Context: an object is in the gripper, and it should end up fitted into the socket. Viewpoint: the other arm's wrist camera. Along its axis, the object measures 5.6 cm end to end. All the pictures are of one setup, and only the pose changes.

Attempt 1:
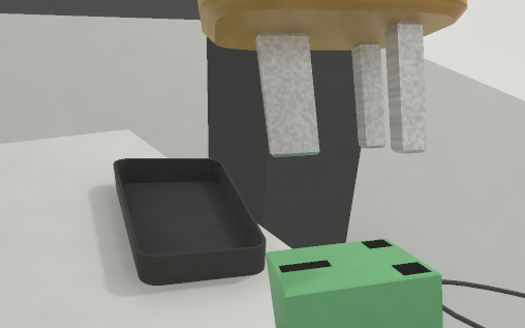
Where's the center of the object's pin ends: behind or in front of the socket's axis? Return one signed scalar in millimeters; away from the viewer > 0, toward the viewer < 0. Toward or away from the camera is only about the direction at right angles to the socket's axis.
-0.2

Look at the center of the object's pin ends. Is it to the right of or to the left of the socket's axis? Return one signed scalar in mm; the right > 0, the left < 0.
+0.4

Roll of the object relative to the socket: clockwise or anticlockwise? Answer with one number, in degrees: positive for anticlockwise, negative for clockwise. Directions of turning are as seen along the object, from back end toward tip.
0

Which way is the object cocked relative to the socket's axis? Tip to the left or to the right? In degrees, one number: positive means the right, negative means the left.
0
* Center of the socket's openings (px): (344, 261)
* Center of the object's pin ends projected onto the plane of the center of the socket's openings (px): (346, 261)

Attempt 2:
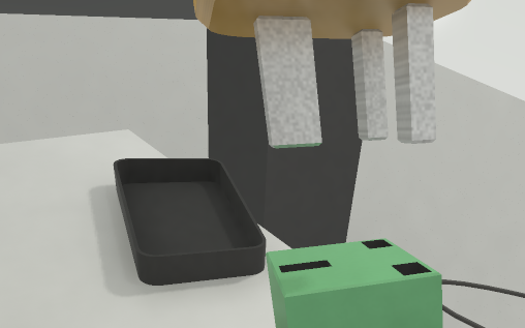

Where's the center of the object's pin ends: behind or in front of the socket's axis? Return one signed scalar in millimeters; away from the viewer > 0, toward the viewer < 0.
-4.2

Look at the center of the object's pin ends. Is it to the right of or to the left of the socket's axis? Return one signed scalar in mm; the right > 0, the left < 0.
+1.0

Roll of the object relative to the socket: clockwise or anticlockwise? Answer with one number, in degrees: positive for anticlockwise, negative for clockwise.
+2

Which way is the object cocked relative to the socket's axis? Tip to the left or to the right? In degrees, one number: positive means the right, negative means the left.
0
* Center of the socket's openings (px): (344, 261)
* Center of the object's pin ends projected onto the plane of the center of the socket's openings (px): (350, 266)

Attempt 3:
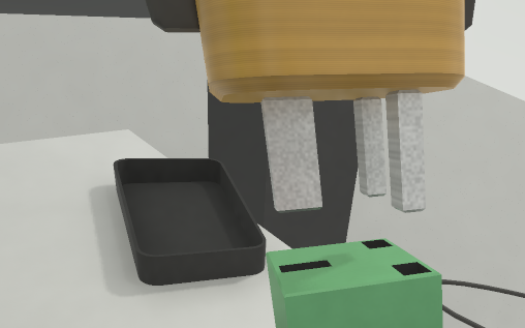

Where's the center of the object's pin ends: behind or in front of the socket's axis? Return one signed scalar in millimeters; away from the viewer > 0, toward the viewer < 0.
0.0

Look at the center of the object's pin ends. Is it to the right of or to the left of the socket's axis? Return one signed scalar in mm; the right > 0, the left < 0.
0.0

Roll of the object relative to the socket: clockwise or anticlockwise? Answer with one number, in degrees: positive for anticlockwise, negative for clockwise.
0

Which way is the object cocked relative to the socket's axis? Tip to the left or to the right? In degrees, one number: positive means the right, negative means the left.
0
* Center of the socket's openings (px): (344, 261)
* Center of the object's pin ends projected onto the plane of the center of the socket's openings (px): (344, 261)

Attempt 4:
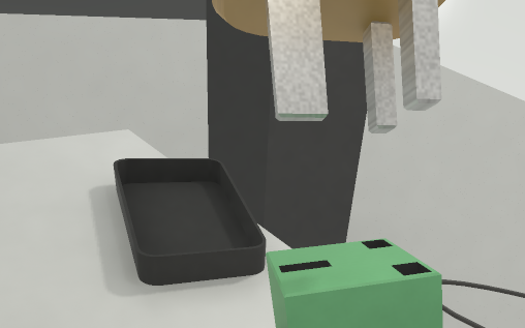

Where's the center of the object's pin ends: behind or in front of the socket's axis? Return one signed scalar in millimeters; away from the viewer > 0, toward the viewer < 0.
-3.4

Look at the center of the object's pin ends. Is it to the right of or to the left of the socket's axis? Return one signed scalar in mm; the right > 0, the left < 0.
+2.5

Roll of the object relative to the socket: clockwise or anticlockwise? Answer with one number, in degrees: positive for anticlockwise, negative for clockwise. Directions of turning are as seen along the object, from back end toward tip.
0

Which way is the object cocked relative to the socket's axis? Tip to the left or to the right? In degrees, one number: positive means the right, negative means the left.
-1
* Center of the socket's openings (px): (344, 261)
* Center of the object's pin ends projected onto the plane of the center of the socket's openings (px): (358, 264)

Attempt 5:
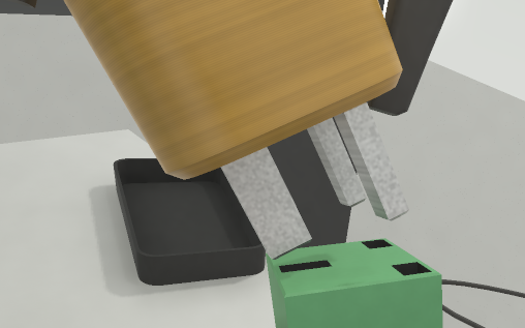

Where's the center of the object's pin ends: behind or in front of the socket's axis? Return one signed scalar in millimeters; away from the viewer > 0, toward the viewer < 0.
-0.5

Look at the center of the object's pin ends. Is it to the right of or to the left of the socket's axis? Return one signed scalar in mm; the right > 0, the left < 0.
-2.6

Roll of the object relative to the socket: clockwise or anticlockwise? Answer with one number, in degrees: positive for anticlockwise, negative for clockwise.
+4

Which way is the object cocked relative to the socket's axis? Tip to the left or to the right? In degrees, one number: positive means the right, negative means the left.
+19
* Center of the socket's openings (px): (344, 261)
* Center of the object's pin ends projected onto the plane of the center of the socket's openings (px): (330, 262)
